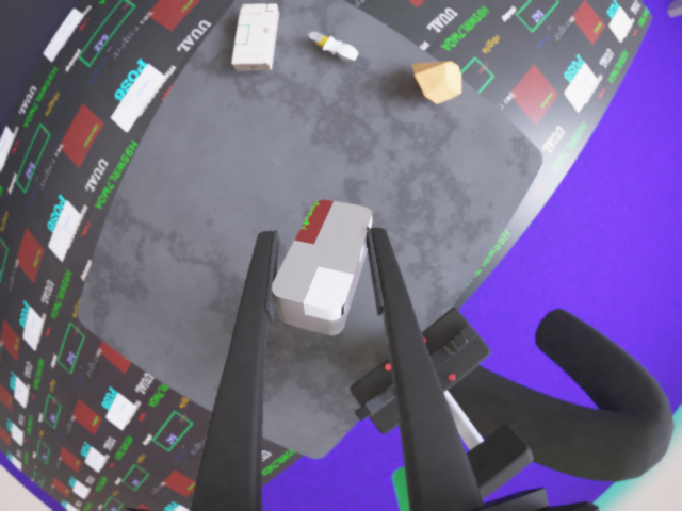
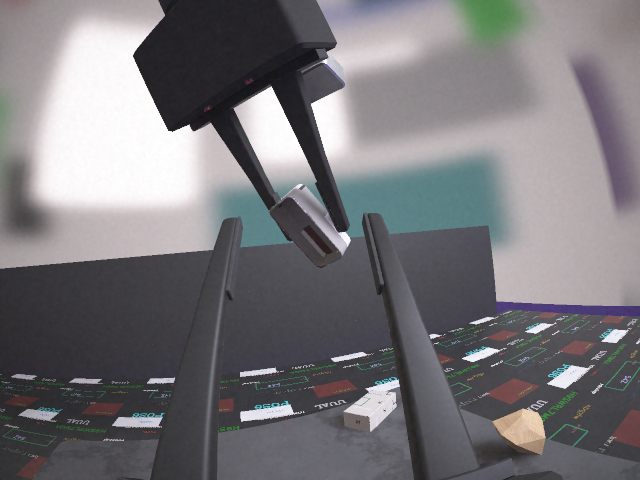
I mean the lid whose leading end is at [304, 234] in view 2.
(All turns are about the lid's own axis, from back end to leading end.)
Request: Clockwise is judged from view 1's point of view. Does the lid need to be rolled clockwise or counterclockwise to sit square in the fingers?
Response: counterclockwise
